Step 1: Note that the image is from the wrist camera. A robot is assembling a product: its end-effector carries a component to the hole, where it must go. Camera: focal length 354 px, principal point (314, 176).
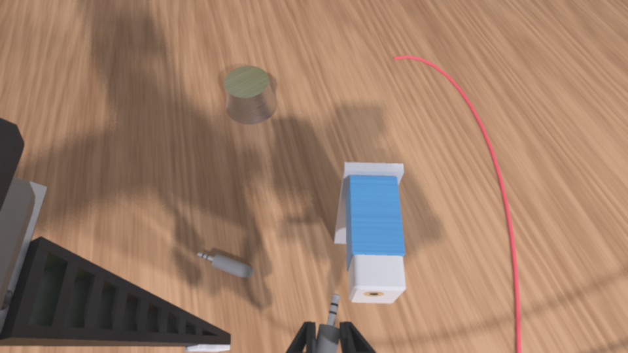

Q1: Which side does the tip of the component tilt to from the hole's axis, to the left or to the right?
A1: right

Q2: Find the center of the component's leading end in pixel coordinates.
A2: (336, 294)

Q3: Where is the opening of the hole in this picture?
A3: (373, 294)

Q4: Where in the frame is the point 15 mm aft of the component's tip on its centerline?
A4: (329, 329)

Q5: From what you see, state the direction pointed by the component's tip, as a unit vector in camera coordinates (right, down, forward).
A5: [0.23, -0.84, 0.50]

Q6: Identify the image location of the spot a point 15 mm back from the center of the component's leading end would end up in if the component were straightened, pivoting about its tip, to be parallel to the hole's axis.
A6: (336, 330)

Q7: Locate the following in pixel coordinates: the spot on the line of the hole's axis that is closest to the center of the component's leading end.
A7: (373, 294)

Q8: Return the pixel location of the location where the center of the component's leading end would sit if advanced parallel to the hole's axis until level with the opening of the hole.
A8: (336, 293)
